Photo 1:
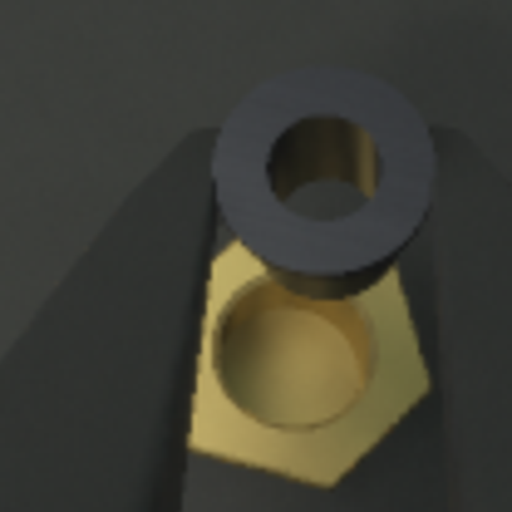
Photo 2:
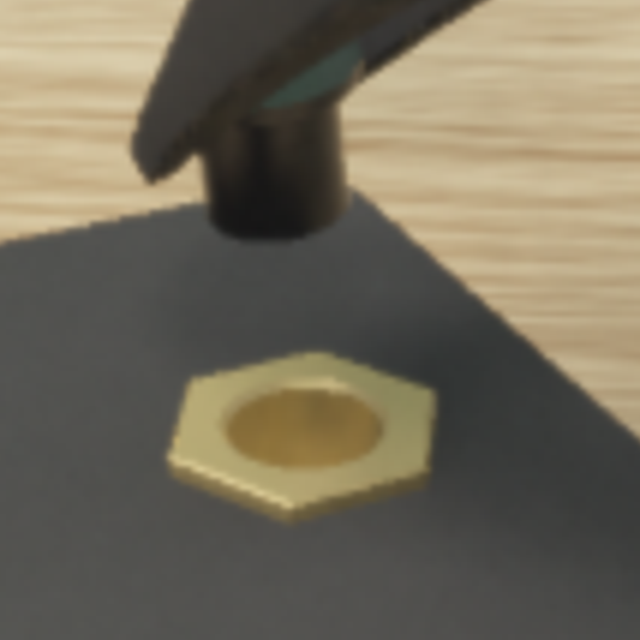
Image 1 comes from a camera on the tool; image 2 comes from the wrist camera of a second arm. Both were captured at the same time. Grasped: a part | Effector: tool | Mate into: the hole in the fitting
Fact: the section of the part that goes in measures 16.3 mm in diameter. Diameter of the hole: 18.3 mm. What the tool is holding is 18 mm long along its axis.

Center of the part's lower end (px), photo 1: (328,228)
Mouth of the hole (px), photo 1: (294,348)
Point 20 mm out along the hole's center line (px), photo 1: (308,299)
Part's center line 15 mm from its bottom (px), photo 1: (324,178)
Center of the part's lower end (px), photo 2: (277,205)
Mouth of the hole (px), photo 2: (304,422)
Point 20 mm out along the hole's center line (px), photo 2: (302,270)
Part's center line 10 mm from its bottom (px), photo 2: (268,127)
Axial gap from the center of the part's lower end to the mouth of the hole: 25 mm
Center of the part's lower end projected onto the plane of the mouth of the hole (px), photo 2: (281,395)
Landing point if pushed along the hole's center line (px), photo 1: (309,297)
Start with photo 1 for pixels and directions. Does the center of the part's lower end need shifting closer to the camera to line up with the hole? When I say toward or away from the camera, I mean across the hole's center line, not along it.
Yes
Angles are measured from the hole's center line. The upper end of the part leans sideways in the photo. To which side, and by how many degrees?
Left, 6°
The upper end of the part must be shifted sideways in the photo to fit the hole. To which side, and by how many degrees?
Right, 6°
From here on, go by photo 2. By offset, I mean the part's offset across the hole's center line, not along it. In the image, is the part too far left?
Yes
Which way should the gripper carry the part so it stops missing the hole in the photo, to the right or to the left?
It should carry it to the right.
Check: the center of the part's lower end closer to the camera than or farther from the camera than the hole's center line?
Farther
